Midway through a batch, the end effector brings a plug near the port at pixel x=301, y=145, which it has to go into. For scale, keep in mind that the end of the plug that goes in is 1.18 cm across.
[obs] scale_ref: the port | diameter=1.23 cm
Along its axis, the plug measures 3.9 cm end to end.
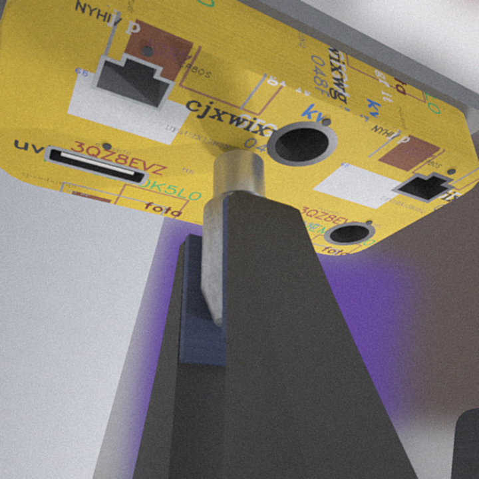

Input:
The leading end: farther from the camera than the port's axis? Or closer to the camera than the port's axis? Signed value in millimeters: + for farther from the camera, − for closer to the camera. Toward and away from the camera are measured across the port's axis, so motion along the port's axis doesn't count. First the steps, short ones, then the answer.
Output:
Leading end at (238, 159), port at (301, 145)
Gap along the axis ≈ 1.3 mm
Pushed straight in, it lands at (238, 155)
Its miss has a component of 5.3 px farther from the camera
Scale that way ≈ 2.71 px/mm
Offset = 5.3 / 2.71 = 2.0 mm
Answer: 2.0
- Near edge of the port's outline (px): (302, 127)
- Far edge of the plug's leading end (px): (240, 170)
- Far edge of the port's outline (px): (301, 161)
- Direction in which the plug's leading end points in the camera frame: [-0.01, -0.89, 0.45]
